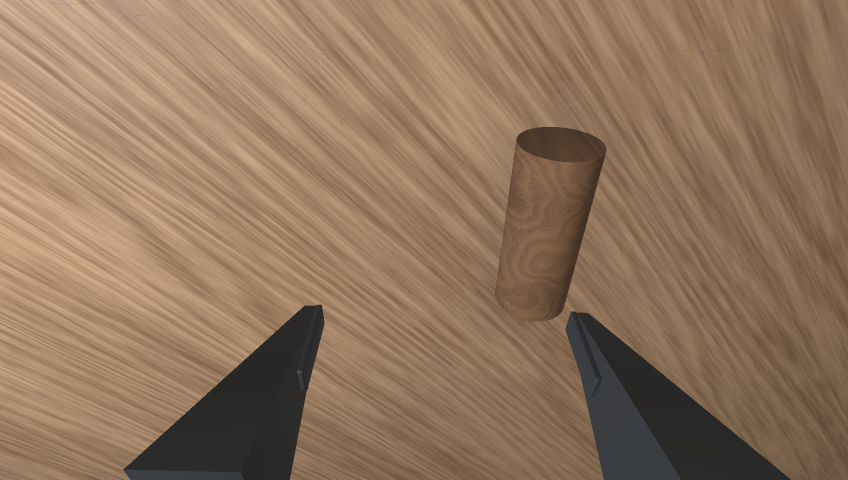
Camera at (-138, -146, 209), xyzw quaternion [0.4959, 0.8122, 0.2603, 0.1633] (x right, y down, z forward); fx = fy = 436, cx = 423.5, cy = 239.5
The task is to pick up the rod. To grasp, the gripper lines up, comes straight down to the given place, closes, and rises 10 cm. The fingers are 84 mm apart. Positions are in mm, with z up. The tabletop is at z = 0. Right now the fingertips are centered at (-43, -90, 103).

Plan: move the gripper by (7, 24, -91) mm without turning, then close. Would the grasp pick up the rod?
No.

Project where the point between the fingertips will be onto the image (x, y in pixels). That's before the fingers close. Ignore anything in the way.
(473, 216)

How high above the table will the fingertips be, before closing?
12 mm

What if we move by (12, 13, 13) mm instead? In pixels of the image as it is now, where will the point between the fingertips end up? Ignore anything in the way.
(463, 377)

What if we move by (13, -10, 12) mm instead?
(401, 360)

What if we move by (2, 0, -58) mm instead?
(439, 226)

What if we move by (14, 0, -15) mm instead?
(427, 312)

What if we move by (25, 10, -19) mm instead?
(436, 328)

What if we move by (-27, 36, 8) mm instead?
(587, 318)

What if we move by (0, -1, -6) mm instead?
(444, 304)

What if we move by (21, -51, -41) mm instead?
(310, 236)
